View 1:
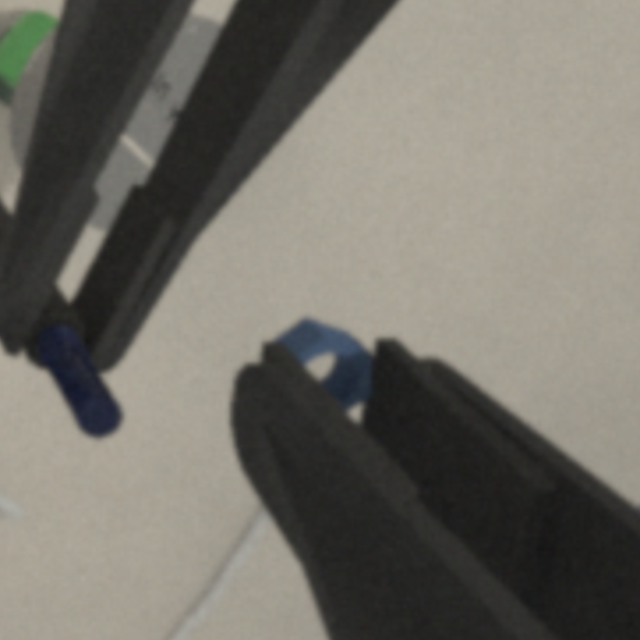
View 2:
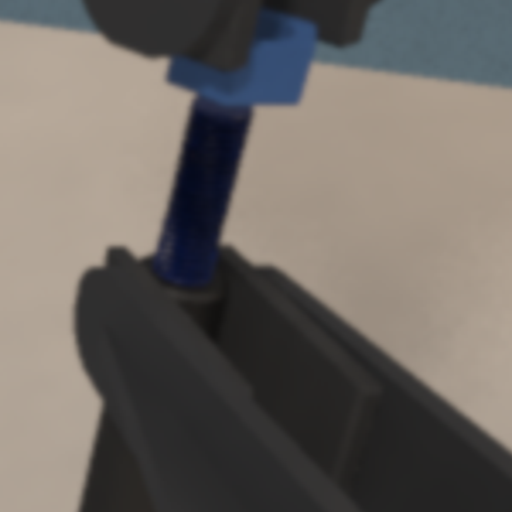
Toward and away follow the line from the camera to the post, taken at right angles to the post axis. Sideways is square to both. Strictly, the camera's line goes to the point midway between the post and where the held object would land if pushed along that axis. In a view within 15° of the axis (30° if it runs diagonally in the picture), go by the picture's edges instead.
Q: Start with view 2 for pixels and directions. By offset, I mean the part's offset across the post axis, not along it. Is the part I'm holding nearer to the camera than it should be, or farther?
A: It's nearer than it should be.
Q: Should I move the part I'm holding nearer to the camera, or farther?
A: I should move it farther.
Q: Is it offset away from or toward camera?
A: Toward
